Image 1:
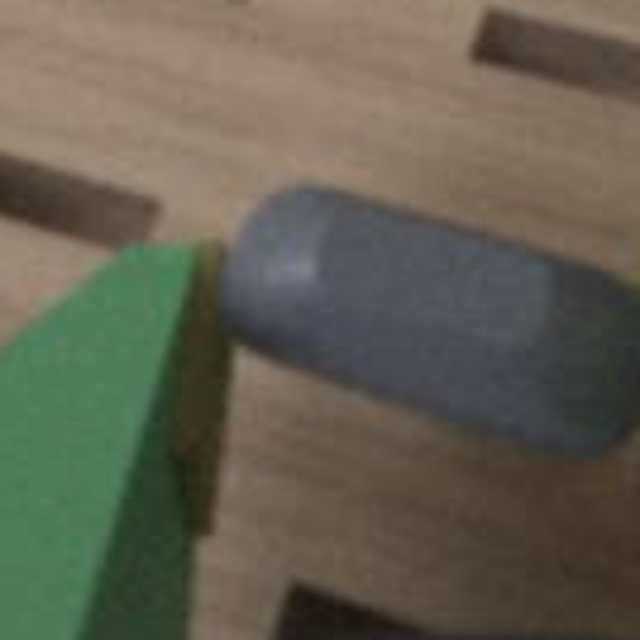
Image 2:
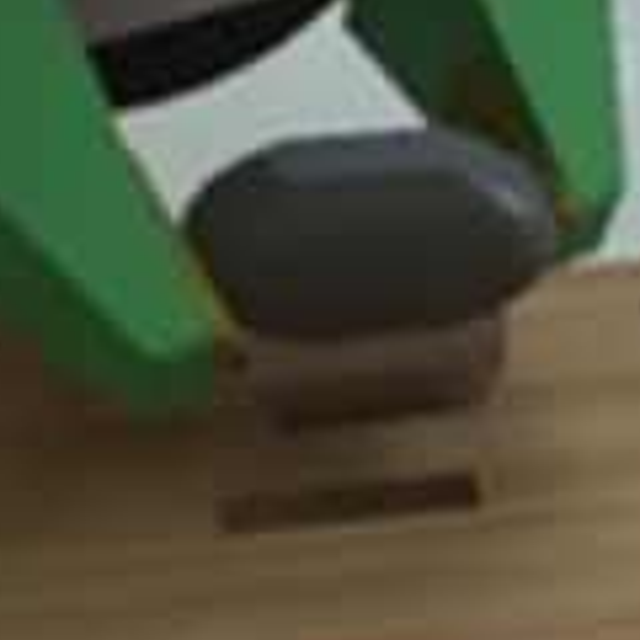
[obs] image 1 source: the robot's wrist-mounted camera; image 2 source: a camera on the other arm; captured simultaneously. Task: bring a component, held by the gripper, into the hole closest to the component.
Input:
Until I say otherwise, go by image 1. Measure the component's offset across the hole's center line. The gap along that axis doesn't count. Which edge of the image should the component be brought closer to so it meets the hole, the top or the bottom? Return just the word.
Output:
top

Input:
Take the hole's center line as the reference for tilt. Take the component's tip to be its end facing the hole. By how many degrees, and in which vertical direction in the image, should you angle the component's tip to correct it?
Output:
7° up

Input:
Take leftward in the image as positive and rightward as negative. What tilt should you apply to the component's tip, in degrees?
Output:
-3°

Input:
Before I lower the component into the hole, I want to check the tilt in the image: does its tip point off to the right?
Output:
No

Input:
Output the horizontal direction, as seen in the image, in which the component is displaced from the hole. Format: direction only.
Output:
left

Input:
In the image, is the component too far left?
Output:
Yes

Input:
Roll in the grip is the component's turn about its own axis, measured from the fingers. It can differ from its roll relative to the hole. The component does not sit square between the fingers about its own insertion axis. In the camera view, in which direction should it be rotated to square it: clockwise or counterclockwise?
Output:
Counterclockwise

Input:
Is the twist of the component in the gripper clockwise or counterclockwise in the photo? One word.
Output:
clockwise

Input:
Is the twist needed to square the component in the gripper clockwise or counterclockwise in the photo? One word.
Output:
counterclockwise
